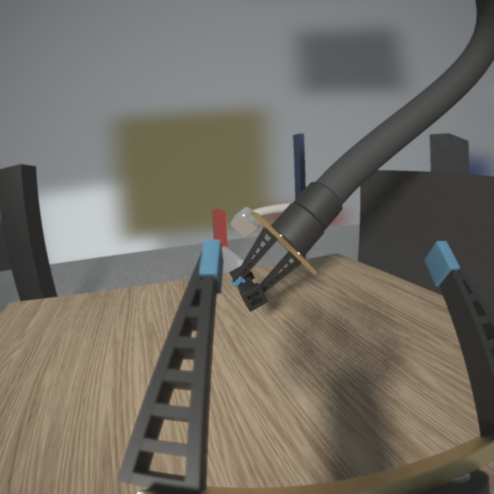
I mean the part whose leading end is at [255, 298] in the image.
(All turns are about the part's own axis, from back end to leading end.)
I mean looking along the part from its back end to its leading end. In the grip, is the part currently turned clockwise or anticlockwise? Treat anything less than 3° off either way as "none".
Anticlockwise
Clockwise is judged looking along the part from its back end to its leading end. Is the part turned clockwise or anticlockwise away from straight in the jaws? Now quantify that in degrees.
Anticlockwise, 20.8°
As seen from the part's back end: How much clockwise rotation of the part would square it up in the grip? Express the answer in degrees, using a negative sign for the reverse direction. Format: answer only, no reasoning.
20.8
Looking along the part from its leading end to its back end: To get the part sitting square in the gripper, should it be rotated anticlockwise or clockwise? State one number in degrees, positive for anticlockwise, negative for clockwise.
20.8
